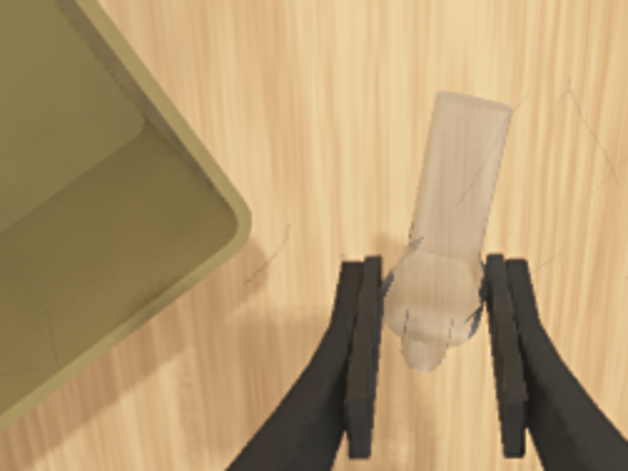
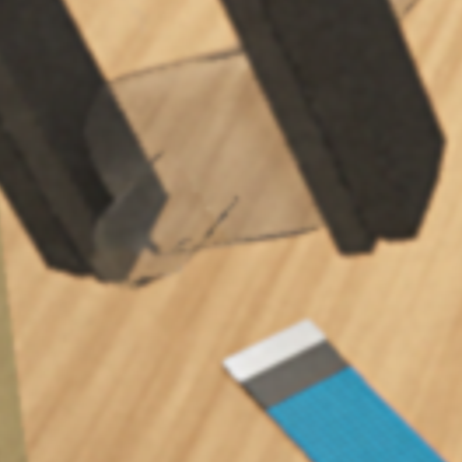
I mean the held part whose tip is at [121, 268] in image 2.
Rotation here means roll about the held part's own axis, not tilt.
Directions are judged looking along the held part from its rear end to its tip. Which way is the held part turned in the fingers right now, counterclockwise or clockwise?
clockwise
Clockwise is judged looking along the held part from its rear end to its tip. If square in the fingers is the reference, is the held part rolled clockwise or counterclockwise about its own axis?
clockwise
